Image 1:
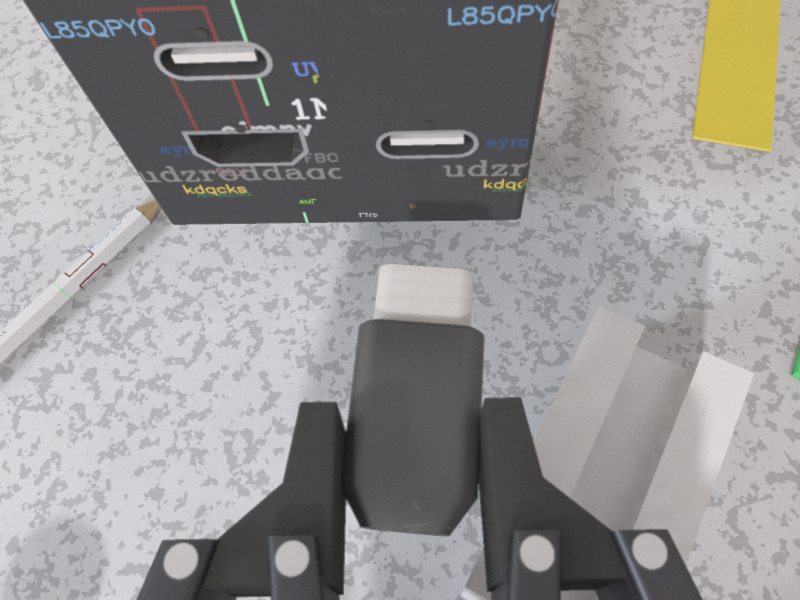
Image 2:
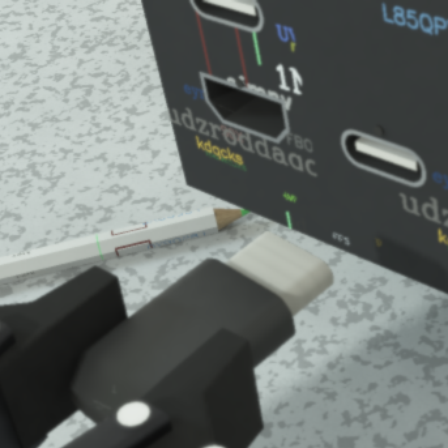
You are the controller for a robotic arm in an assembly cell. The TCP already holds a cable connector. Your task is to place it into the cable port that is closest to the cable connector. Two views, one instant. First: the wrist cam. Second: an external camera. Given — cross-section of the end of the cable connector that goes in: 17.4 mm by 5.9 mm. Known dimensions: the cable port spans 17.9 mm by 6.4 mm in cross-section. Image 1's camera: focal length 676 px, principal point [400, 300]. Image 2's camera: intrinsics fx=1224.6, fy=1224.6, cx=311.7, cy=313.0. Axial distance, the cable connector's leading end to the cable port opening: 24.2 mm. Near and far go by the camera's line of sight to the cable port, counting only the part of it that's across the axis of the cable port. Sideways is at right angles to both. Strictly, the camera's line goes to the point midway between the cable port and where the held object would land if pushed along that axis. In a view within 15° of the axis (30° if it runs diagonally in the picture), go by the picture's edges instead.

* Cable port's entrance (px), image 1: [427, 144]
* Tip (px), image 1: [426, 272]
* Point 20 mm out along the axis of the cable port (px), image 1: [426, 233]
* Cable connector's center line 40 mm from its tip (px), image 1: [408, 496]
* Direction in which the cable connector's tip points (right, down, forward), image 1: [0.09, -0.92, 0.39]
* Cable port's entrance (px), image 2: [382, 157]
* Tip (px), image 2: [298, 257]
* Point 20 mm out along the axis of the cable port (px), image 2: [310, 214]
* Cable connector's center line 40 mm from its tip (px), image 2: [123, 395]
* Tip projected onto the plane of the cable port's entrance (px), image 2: [385, 187]
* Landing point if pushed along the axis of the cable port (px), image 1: [427, 165]
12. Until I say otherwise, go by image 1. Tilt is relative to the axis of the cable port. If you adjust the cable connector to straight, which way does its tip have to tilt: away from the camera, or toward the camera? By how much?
Away from the camera, 3 degrees
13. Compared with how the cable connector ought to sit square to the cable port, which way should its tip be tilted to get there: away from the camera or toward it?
Away from the camera
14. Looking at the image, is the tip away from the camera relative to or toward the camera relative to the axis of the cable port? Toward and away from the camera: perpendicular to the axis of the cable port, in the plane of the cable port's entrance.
Away
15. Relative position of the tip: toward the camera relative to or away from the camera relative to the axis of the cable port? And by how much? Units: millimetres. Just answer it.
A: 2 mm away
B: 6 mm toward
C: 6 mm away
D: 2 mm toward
C
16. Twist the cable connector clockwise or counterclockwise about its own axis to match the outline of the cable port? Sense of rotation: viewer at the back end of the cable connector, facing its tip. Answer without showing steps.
Counterclockwise
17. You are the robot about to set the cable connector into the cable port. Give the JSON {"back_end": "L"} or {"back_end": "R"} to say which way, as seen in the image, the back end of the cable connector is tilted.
{"back_end": "L"}
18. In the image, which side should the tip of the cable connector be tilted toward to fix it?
Left
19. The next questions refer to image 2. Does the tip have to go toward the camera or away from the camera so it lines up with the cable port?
Toward
